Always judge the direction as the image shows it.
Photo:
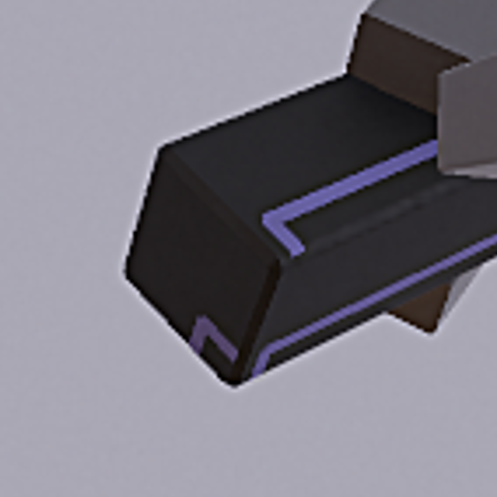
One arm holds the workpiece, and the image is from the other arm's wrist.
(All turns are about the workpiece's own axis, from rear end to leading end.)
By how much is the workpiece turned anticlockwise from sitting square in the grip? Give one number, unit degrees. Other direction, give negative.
-4.7
